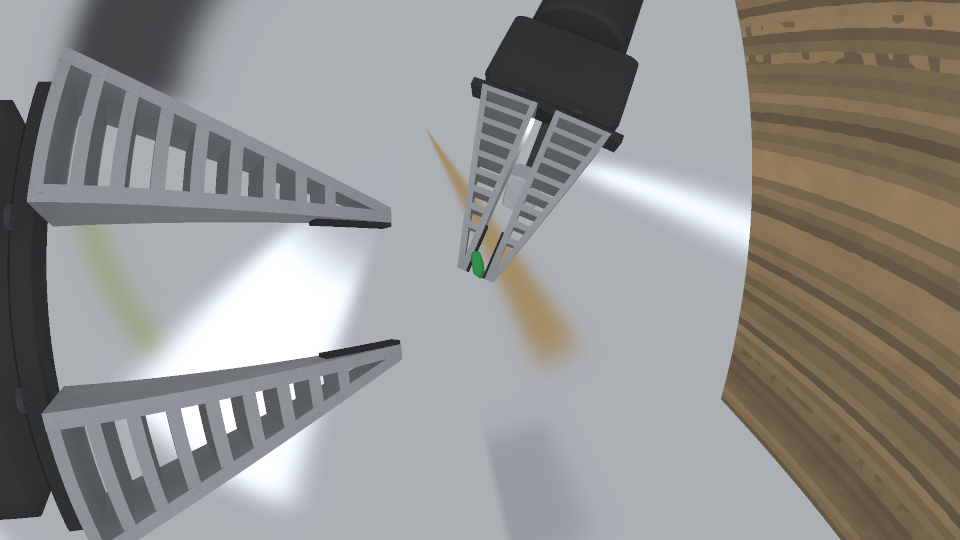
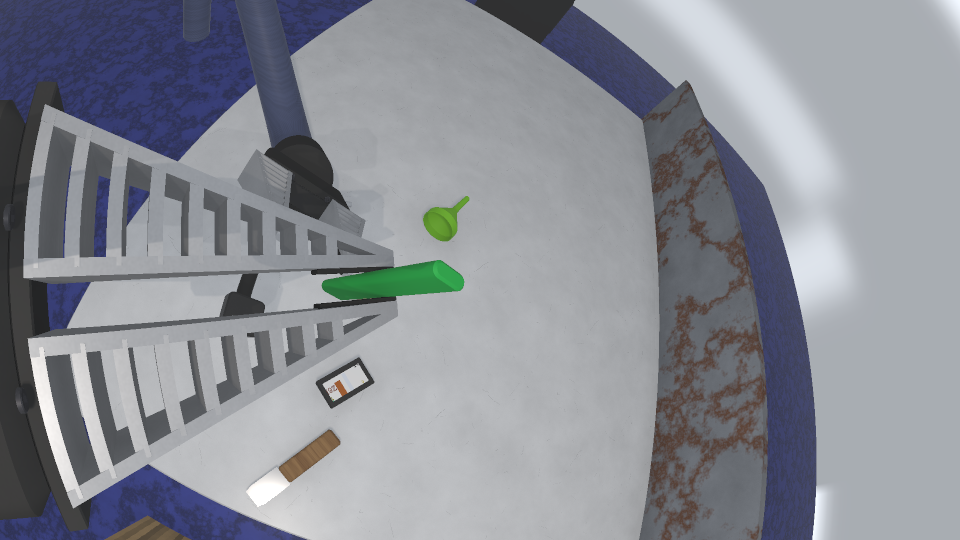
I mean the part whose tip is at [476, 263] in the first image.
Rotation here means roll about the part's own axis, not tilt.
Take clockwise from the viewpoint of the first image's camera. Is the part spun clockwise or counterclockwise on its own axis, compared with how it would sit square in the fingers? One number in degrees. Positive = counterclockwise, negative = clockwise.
30
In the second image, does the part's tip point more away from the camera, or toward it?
Away
